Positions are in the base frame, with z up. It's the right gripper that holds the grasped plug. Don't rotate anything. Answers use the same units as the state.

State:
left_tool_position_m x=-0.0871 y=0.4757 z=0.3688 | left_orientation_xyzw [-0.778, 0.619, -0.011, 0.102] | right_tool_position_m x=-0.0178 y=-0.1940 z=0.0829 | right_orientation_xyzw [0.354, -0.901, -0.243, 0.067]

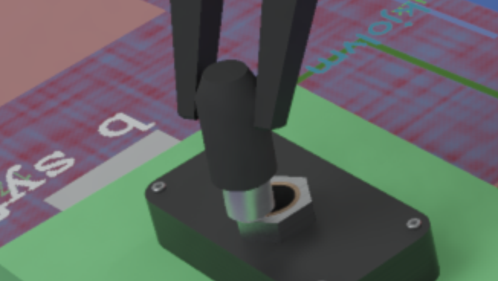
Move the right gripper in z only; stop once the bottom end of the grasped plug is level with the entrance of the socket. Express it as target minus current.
x=0.0000 y=0.0000 z=-0.0029
